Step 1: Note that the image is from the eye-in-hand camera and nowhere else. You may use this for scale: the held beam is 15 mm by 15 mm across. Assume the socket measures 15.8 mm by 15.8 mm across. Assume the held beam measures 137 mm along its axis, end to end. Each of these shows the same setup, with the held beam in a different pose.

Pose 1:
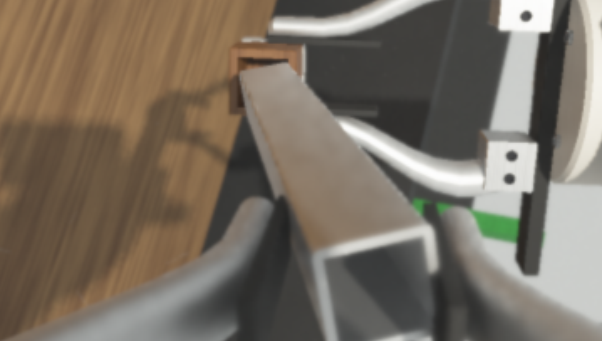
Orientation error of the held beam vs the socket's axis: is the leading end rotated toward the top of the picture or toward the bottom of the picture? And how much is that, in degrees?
up, 1 degree
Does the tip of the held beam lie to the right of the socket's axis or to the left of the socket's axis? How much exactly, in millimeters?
right, 2.9 mm
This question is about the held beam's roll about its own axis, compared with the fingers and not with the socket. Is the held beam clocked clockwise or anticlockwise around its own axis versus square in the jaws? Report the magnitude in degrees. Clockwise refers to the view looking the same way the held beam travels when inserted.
anticlockwise, 11 degrees
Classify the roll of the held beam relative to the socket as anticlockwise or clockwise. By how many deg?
anticlockwise, 11 degrees
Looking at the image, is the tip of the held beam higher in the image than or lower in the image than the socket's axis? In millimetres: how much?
lower, 0.9 mm
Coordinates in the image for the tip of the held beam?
[268, 91]
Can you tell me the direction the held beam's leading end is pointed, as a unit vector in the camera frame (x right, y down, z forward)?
[-0.20, -0.26, 0.94]

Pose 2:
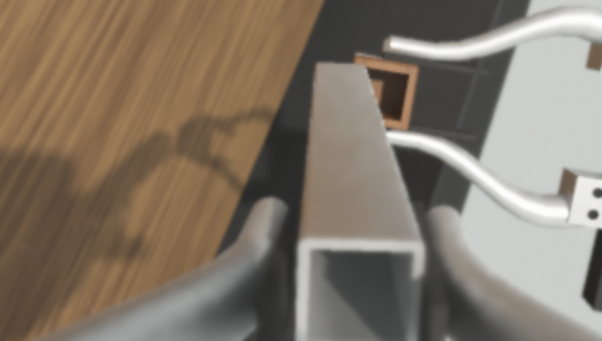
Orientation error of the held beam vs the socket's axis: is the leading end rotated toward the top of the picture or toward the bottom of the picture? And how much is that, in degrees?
up, 6 degrees
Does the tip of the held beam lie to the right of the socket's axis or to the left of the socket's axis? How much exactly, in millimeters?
left, 13.2 mm
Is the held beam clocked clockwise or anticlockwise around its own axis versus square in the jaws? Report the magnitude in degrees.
0 degrees
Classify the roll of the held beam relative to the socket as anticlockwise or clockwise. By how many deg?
anticlockwise, 7 degrees
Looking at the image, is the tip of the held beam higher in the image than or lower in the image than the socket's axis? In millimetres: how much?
higher, 3.5 mm
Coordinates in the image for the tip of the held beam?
[339, 88]
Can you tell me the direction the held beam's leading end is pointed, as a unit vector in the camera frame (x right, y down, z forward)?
[-0.03, -0.27, 0.96]

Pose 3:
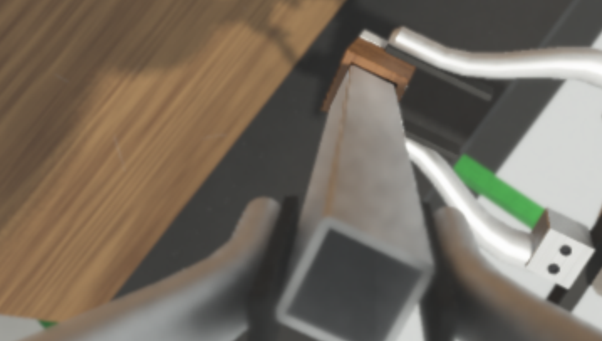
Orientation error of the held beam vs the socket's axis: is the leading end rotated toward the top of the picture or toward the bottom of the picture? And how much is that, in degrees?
down, 6 degrees
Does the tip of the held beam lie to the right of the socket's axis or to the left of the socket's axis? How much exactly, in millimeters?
right, 0.1 mm
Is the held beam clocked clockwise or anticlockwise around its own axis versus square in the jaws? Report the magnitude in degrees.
clockwise, 24 degrees
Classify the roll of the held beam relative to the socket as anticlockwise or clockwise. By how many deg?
clockwise, 2 degrees
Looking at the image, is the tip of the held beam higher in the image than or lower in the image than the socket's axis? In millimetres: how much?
higher, 0.3 mm
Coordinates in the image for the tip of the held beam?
[362, 97]
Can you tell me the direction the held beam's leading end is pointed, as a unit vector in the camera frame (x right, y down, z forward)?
[0.03, -0.25, 0.97]

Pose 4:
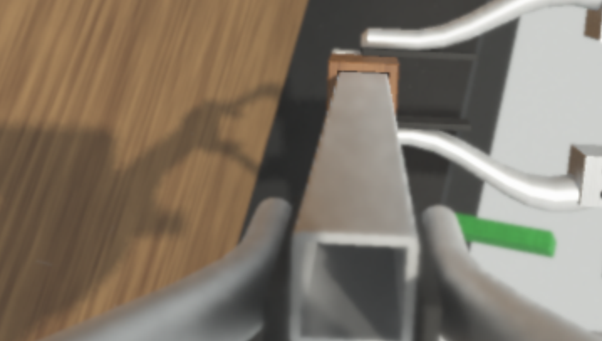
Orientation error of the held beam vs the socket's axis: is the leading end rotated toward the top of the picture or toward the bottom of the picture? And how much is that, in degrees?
0 degrees
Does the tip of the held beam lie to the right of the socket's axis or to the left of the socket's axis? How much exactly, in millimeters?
0.0 mm
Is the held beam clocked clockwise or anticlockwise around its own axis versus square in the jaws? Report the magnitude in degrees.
0 degrees
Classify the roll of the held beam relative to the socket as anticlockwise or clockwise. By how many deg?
0 degrees
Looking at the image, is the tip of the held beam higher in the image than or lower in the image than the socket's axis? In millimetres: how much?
0.0 mm
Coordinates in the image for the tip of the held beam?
[362, 97]
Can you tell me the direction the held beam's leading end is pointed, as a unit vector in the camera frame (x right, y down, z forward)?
[0.03, -0.25, 0.97]

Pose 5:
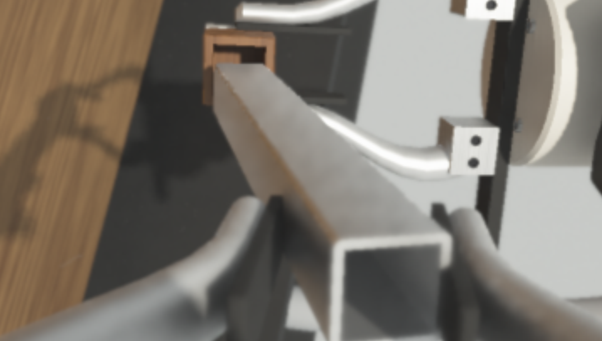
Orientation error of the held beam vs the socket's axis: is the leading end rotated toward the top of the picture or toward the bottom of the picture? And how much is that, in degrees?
0 degrees
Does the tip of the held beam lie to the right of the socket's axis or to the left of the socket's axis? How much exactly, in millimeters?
left, 0.2 mm
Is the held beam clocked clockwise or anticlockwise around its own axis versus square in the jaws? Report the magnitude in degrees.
0 degrees
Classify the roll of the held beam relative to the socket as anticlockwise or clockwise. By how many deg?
anticlockwise, 1 degree
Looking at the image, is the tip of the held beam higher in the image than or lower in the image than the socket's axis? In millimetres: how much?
lower, 4.3 mm
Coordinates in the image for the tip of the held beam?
[239, 88]
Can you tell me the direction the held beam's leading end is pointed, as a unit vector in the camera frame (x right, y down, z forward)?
[-0.27, -0.27, 0.92]
